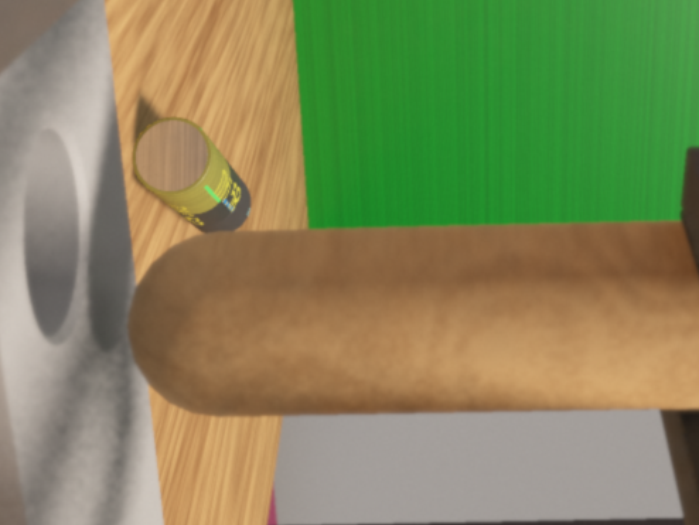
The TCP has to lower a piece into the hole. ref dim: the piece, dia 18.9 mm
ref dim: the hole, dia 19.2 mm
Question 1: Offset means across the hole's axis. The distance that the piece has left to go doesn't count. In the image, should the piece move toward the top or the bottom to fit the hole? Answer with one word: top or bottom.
top
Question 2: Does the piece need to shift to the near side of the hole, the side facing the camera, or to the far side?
near
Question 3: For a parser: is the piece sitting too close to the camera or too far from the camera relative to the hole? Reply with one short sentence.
It is too far from the camera.
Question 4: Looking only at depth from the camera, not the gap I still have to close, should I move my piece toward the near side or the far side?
Toward the near side.
